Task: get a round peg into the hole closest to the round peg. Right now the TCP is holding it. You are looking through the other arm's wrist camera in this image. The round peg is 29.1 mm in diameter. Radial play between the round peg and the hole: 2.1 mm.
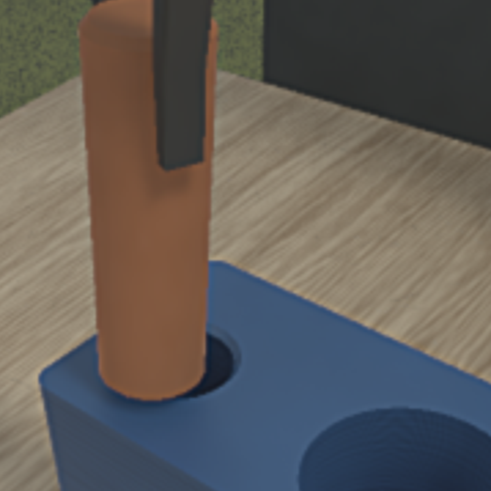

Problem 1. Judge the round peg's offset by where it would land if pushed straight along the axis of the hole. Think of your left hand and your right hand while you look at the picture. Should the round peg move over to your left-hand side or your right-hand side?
It should move over to the right-hand side.
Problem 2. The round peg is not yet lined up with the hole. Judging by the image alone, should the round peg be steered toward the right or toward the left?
Toward the right
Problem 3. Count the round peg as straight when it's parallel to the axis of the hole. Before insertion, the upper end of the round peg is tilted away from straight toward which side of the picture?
Right
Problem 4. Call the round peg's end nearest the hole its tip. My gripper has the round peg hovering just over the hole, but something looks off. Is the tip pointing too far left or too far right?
Too far left.
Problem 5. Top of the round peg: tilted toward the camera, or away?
Away
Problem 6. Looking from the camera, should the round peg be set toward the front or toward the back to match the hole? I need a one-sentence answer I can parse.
It should be set toward the back.
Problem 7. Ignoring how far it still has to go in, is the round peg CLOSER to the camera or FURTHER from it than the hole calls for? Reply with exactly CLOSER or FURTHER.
CLOSER
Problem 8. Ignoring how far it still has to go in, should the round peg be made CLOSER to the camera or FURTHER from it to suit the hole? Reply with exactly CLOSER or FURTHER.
FURTHER
